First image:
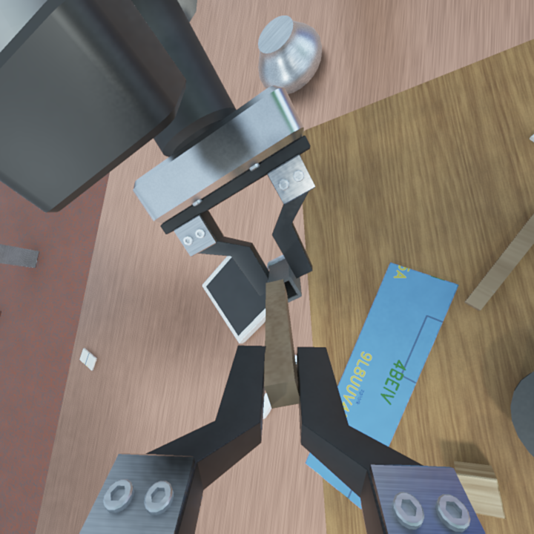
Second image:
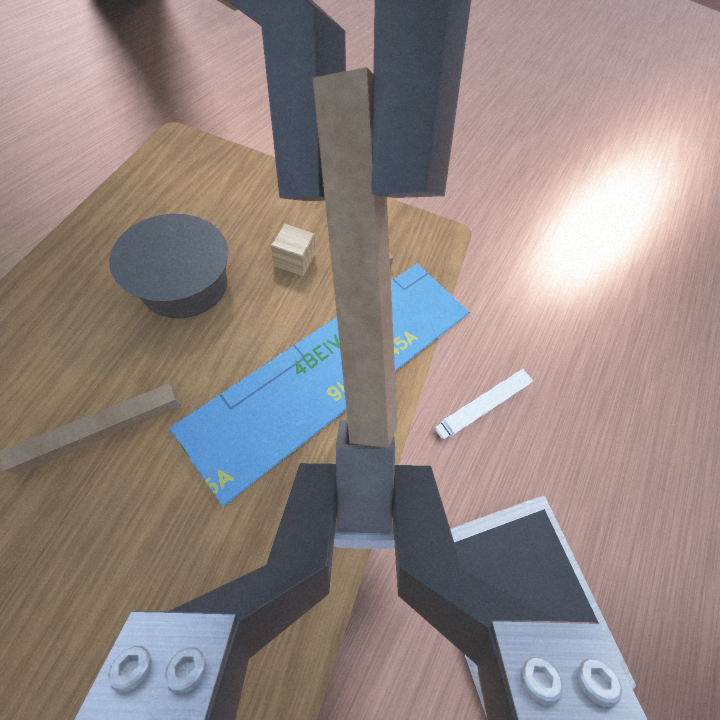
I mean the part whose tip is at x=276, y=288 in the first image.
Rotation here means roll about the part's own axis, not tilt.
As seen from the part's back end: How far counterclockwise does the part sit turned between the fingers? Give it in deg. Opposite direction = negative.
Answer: 13
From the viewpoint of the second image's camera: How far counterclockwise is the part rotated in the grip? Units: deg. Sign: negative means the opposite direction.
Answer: 13
